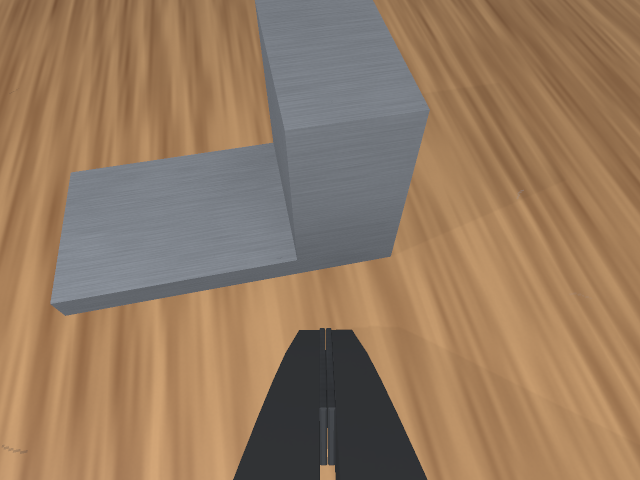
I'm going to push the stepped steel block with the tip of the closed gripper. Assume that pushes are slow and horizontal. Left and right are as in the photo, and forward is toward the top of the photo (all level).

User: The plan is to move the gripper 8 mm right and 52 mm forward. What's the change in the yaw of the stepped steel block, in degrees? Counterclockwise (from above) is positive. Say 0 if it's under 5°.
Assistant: 15

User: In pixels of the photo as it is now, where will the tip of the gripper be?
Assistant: (346, 212)

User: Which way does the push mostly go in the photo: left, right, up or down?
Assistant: up

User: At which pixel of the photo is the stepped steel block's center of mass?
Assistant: (289, 162)

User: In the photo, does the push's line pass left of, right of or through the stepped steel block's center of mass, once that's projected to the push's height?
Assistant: Right of it

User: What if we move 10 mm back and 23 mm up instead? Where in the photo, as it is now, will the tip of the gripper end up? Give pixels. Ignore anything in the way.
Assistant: (326, 360)

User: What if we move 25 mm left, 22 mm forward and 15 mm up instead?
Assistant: (242, 263)
